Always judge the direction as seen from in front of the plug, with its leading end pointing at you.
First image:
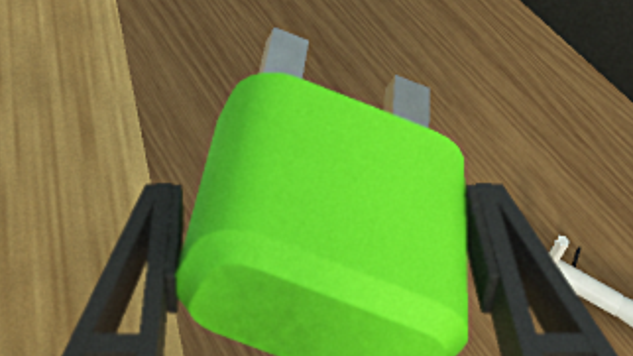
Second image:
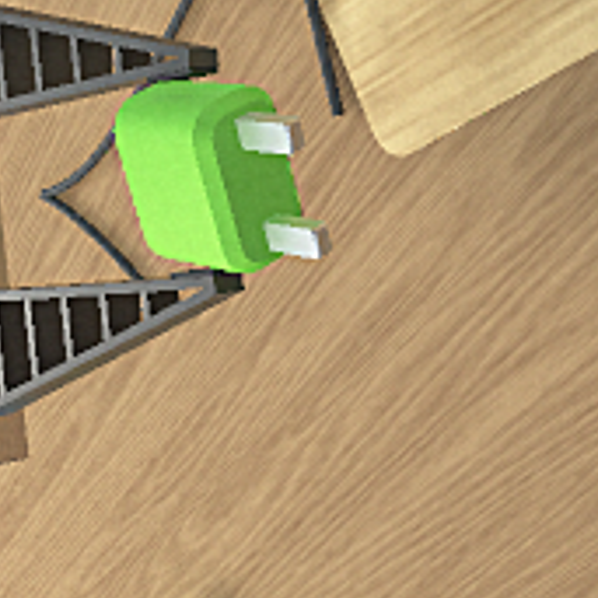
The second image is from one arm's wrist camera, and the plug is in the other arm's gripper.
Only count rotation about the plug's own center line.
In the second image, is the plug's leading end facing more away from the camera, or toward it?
toward
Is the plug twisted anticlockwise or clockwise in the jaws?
anticlockwise
